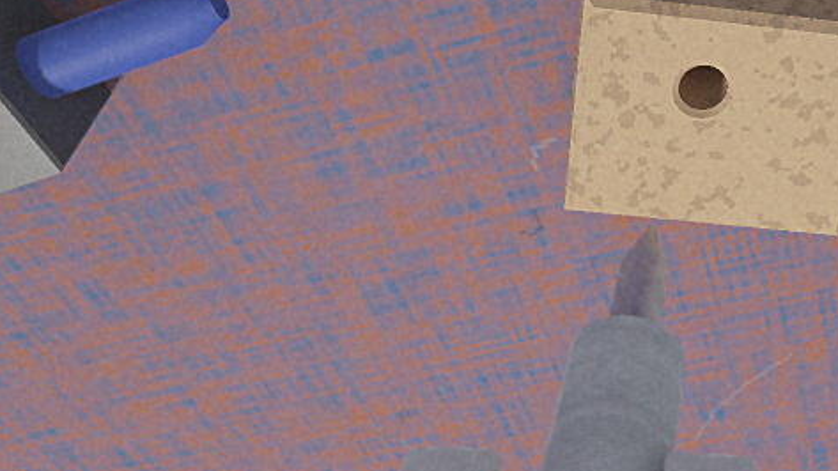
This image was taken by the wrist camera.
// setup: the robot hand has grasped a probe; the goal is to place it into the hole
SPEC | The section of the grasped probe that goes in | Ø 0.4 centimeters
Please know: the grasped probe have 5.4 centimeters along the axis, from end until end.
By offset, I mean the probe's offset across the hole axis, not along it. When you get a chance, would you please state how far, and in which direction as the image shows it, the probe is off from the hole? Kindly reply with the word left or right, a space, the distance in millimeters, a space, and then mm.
left 5.7 mm
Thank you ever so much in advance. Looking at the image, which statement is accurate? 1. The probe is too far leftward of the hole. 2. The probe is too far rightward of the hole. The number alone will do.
1
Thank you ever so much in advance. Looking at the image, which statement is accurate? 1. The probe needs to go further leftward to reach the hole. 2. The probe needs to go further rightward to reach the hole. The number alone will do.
2
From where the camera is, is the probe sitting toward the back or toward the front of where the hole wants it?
front
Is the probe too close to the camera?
Yes.
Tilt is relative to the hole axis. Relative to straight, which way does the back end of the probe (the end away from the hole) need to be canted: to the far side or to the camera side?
Far side
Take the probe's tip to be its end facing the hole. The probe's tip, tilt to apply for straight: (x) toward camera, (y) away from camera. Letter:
x
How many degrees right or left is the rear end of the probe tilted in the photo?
7° left.
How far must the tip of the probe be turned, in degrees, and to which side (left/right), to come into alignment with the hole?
7 degrees, left
